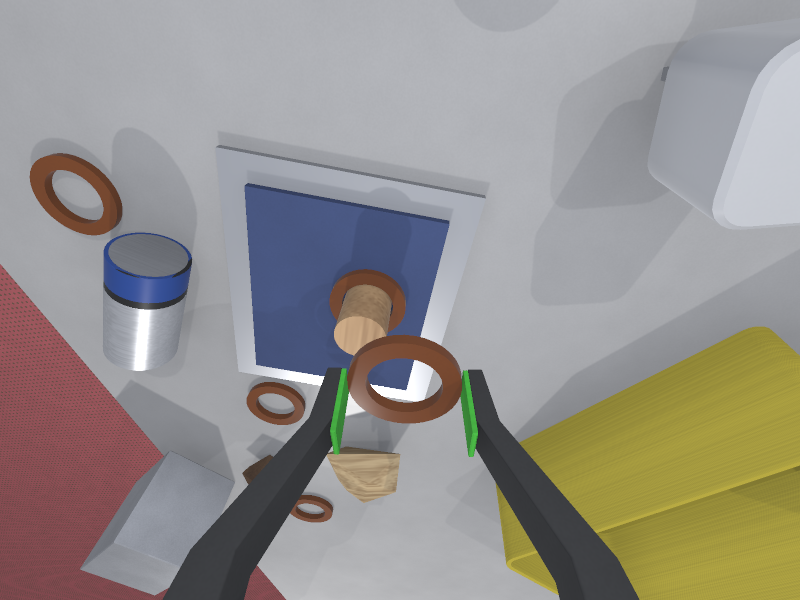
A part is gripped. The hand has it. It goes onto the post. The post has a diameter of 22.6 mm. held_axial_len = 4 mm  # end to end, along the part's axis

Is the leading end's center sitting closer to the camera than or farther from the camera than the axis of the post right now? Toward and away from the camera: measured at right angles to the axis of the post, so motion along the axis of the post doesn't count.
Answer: closer
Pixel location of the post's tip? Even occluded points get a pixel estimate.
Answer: (360, 337)
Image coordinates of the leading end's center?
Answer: (404, 377)
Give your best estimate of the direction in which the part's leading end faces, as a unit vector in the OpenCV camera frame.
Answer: [0.07, -0.57, 0.82]
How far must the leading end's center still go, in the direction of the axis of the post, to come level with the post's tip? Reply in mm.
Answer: 37.4 mm
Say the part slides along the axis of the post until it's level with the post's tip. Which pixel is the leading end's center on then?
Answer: (410, 308)
